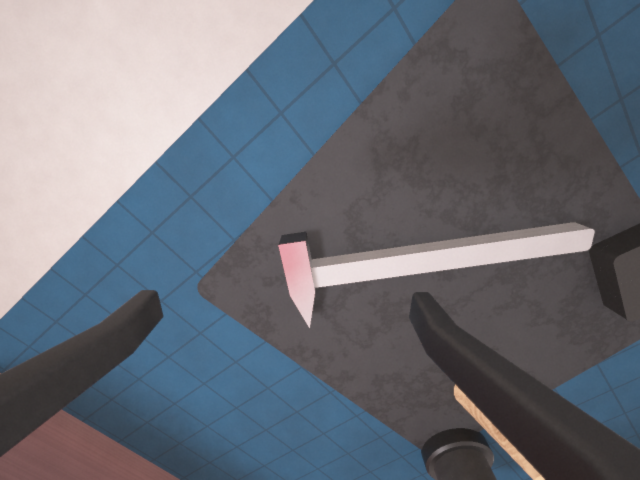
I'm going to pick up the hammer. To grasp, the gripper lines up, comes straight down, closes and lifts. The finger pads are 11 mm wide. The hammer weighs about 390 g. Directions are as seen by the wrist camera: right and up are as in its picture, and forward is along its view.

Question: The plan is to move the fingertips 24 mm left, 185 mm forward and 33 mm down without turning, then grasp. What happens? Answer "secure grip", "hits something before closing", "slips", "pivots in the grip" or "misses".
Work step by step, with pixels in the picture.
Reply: Open fingertips: [243, 295] and [326, 295]
Their height above the table: 12 mm
Way in: clear.
The fingers overlap it by 12 mm from their tips.
Width at the pads: 18 mm
Once gripped, the pads press on it about 15° from head-on.
Weight: about 390 g
Center of mass: [322, 270], 33 mm horizontally from the middle of where it's gripped
The pads can hold that.
Answer: secure grip

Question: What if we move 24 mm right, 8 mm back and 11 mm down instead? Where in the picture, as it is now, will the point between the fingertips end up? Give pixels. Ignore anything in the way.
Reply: [361, 349]

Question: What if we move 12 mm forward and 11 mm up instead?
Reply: [290, 268]
